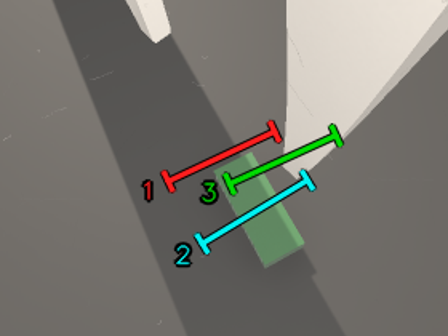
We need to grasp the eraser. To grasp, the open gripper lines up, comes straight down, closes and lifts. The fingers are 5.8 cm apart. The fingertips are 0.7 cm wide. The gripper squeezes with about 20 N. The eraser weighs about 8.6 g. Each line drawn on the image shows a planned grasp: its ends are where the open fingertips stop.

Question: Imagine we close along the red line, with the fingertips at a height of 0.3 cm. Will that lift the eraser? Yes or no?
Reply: No
